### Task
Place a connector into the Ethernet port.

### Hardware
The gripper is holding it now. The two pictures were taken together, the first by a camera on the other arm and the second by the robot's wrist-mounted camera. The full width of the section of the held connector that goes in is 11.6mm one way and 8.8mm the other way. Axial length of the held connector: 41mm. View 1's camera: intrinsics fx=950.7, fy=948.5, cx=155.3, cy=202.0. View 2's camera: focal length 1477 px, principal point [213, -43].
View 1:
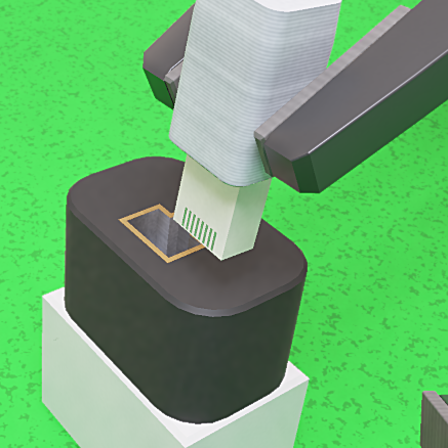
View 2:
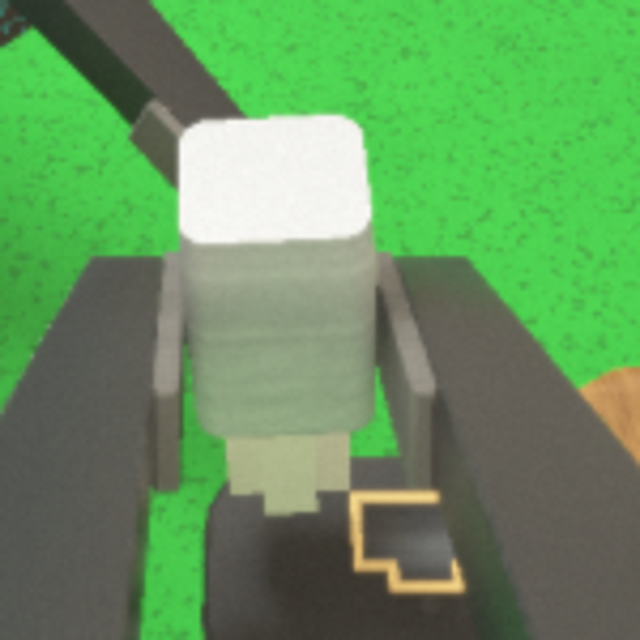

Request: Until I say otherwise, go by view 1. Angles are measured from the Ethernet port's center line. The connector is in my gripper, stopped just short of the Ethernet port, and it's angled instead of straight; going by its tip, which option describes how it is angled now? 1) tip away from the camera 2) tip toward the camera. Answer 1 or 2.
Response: 2
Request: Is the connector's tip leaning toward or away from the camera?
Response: It's leaning toward the camera.
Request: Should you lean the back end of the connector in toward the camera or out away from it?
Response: toward
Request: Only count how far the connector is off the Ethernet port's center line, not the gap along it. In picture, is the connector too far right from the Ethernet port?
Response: Yes
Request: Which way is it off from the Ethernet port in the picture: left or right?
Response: Right
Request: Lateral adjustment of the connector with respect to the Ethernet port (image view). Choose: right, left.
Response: Left
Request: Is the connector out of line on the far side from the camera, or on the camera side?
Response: On the camera side, 11 mm.
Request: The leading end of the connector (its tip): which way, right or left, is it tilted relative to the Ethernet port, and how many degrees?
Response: Left, 4.9°
